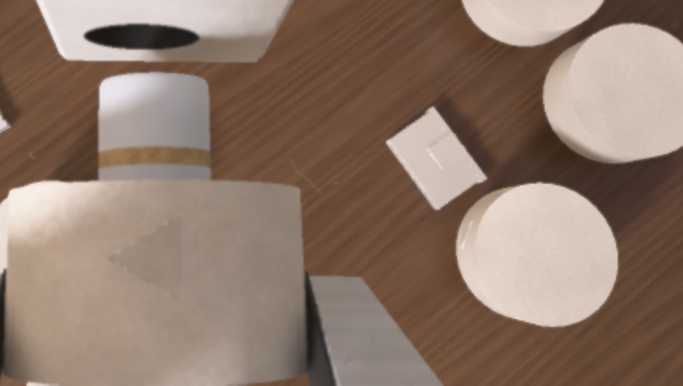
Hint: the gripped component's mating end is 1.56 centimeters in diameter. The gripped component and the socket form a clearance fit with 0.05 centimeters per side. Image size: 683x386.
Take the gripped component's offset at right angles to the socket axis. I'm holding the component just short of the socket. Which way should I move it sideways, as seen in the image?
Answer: Left.
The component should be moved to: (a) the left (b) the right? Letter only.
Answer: a
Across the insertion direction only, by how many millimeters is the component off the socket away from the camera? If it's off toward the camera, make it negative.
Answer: +1.5 mm
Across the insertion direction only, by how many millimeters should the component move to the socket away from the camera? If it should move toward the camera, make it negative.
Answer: -1.5 mm
